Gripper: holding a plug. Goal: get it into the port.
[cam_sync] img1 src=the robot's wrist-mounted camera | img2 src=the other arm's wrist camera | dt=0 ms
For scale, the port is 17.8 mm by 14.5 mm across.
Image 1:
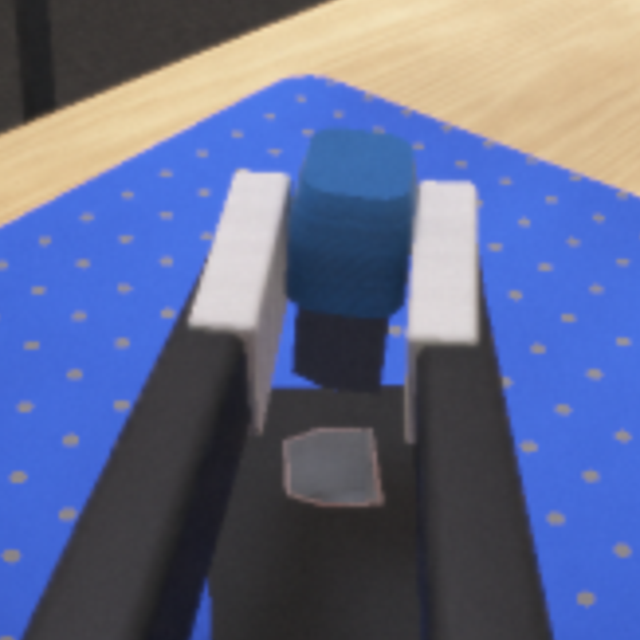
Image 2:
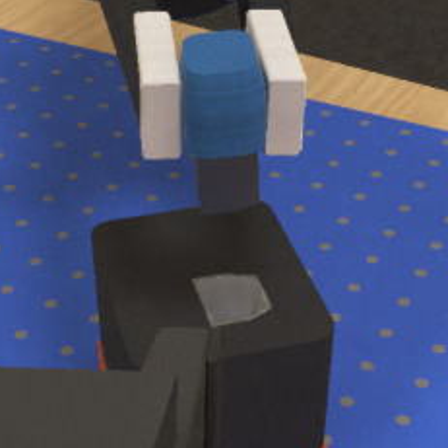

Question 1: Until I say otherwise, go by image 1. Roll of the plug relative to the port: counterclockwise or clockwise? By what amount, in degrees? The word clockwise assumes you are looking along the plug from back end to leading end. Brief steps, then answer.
Across its leading end, its midline runs from [295, 350] to [383, 361]
Matched to the port, that would run from [295, 354] to [383, 356]
So it's rolled about 9° clockwise
Answer: clockwise, 9 degrees
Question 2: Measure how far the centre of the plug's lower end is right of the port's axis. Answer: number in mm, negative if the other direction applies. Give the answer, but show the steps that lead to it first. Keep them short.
Leading end at [339, 355], port at [331, 466]
Gap along the axis ≈ 28.9 mm
Pushed straight in, it lands at [336, 482]
Its miss has a component of 5.6 px right
Scale that way ≈ 5.75 px/mm
Offset = 5.6 / 5.75 = 1.0 mm
Answer: 1.0
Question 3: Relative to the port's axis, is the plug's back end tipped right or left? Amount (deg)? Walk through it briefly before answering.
Leading end at [339, 355]
30 mm back along its center line: [355, 196]
If it were straight, that would be at [344, 196]
The difference has a component of 11.0 px right
At about 6.89 px/mm, that's 11.0 / 6.89 = 1.6 mm
Its back end leans asin(1.6 / 30) = 3° that way, so its leading end points left
Answer: right, 3 degrees
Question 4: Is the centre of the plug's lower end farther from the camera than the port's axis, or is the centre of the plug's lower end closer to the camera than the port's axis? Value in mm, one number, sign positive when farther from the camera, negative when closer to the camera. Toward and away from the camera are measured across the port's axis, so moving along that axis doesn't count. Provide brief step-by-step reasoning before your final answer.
Image 1: leading end at [339, 355], port at [331, 466]
Image 2: leading end at [226, 191], port at [233, 296]
Let g be the gap along the axis, d the offset away from image 1's camera, and s the offset to the right in image 1
s ≈ 1.0 mm
In image 1 it looks 17.6 mm out along the axis: 0.71 g + 0.71 d = 17.6
In image 2 it looks 24.8 mm out along the axis: 0.78 g - 0.61 d - 0.12 s = 24.8
Solving: g = 28.8 mm, d = -4.0 mm
Answer: -4.0
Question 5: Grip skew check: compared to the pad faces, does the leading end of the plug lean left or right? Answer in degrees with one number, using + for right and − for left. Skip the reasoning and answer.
-5
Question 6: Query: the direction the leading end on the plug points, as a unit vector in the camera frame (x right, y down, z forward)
[-0.14, 0.90, 0.42]
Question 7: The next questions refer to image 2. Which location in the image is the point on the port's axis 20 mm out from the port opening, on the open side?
[233, 231]
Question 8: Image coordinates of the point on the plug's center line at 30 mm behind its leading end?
[220, 76]
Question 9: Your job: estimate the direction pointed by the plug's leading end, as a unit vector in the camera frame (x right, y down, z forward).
[0.06, 0.73, 0.68]
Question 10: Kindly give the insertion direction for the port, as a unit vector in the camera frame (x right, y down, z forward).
[0.01, 0.75, 0.66]
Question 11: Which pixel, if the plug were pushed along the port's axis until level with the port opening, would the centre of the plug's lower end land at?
[226, 287]
